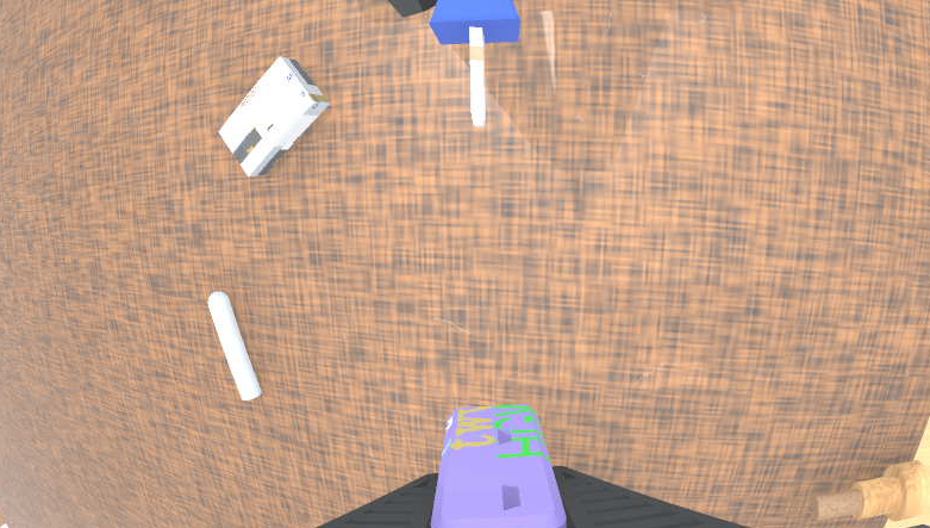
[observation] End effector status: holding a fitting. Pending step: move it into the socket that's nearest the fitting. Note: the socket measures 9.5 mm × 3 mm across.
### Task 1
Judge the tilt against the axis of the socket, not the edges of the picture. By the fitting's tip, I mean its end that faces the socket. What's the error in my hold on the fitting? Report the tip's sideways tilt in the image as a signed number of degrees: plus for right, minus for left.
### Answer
-2°
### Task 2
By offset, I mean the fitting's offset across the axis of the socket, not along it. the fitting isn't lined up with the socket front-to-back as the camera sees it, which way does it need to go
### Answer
forward, toward the camera
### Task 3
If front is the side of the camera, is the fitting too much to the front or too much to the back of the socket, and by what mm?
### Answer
Too much to the back, 3.0 mm.
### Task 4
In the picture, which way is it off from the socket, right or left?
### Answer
left
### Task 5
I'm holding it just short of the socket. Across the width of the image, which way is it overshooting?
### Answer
To the left.
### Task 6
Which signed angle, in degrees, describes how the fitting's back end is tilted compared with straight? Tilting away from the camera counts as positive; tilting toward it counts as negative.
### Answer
-7°
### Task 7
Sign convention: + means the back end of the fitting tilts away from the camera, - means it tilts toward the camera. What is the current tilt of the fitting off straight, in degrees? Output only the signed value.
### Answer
-7
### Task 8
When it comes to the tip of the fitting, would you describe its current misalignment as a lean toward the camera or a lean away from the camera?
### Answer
Away
